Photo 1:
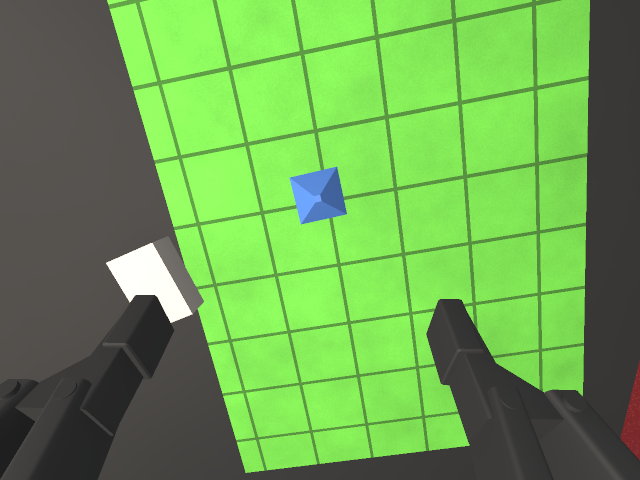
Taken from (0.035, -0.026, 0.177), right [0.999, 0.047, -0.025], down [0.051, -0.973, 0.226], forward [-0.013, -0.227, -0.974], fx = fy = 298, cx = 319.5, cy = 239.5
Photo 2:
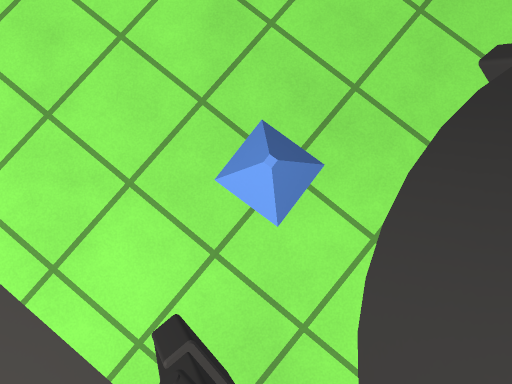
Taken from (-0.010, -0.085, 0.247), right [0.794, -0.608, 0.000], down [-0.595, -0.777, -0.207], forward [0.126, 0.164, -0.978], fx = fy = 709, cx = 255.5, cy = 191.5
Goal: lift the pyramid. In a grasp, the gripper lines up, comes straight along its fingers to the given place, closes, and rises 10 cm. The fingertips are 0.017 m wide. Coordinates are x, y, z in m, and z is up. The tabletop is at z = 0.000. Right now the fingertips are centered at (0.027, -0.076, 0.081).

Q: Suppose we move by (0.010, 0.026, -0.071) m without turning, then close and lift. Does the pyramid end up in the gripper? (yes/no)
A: no

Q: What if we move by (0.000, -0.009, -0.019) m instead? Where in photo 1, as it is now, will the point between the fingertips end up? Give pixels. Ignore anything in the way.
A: (301, 312)

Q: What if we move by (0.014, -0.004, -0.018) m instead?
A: (336, 306)
